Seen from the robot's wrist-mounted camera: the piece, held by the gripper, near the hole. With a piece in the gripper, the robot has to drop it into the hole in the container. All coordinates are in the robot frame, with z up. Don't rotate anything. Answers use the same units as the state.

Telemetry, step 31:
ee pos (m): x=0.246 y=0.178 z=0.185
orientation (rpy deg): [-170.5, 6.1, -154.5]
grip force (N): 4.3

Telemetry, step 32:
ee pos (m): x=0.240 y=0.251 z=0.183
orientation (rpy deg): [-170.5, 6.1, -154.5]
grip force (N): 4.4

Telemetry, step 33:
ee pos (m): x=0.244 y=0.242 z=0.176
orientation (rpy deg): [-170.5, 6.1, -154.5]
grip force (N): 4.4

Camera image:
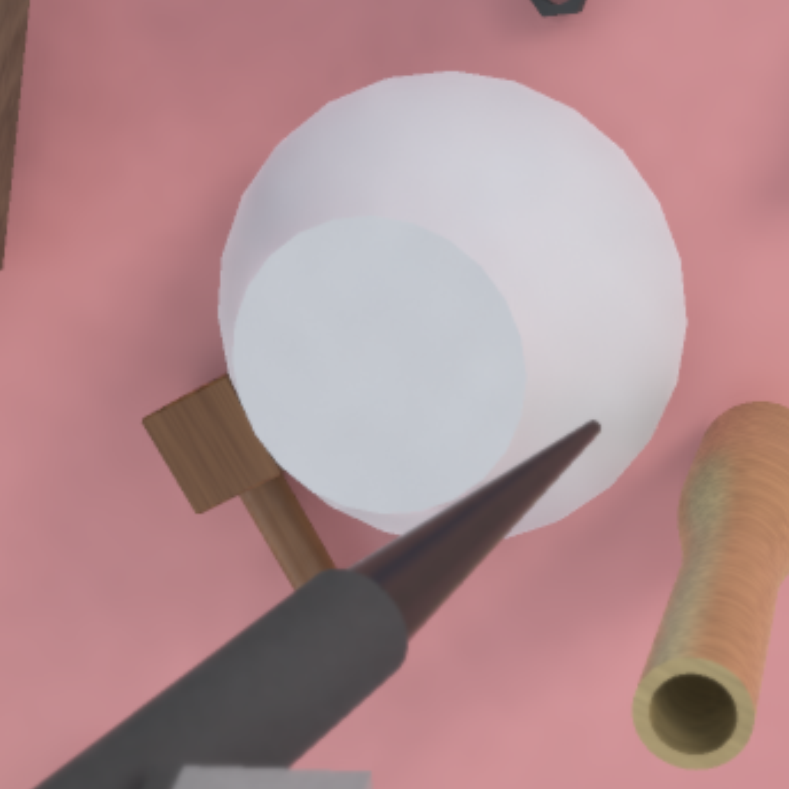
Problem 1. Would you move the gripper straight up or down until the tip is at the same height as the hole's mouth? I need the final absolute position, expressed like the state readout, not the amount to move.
x=0.244 y=0.242 z=0.173
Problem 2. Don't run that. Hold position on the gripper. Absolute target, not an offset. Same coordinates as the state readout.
x=0.244 y=0.242 z=0.176
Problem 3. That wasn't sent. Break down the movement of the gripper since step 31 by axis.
x=-0.002 y=0.064 z=-0.009
